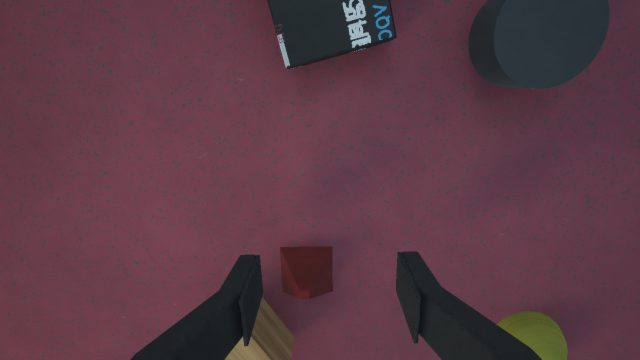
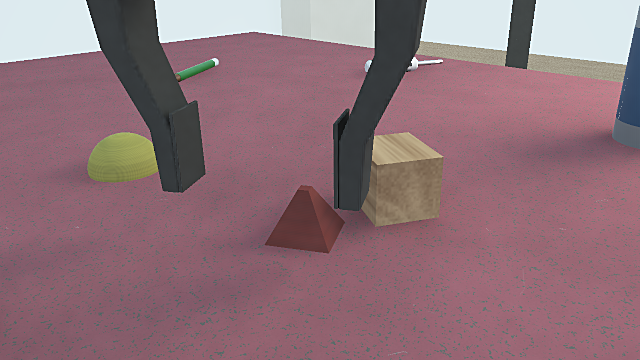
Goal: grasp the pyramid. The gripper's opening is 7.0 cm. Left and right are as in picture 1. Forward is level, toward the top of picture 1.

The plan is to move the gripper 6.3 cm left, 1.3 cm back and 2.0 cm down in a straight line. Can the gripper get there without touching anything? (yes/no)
no
